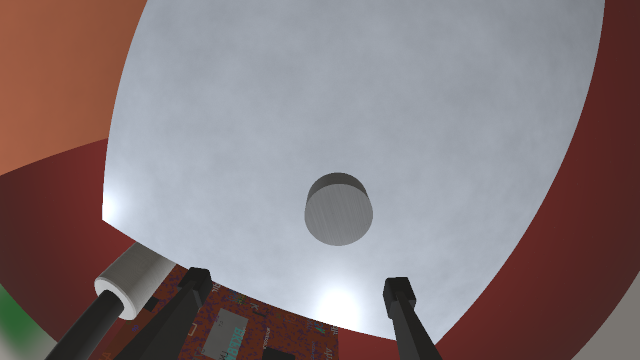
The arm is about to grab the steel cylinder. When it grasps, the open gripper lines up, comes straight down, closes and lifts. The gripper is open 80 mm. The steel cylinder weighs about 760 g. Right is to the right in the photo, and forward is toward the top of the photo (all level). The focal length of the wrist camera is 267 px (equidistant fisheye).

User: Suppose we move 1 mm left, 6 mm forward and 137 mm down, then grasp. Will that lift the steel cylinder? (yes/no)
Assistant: no
